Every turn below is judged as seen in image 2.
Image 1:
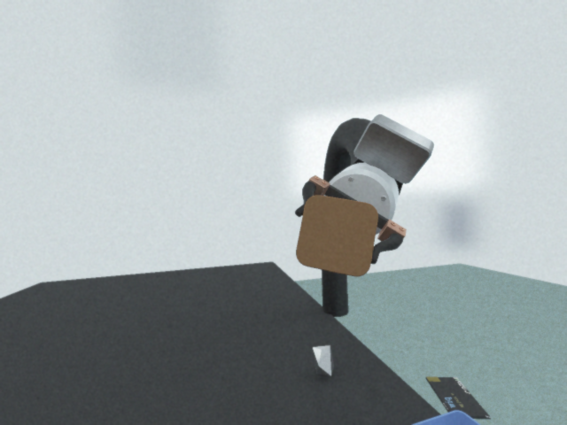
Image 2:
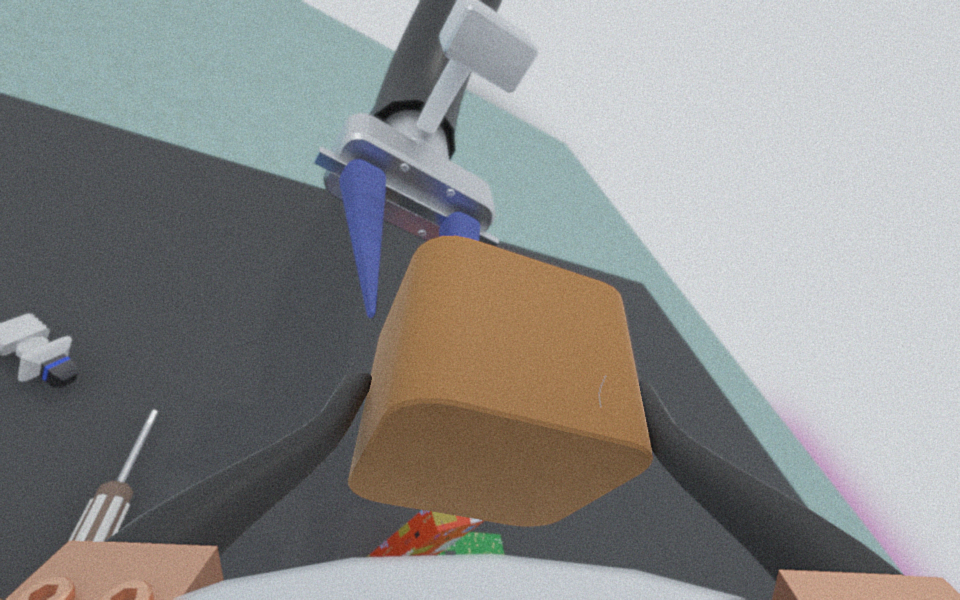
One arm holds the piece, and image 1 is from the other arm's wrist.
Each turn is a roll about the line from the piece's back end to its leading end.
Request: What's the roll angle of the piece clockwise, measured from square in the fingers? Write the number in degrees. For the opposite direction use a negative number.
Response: 23
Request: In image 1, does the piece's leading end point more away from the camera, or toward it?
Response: Toward
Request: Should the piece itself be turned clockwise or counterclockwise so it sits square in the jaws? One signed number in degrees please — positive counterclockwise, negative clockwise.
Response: 23
